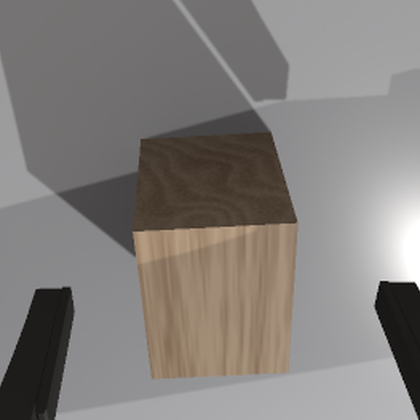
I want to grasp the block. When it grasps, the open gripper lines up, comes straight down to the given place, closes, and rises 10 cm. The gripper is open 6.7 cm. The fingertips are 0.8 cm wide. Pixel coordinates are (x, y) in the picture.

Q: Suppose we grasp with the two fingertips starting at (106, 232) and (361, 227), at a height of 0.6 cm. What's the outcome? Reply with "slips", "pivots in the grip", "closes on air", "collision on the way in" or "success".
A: success
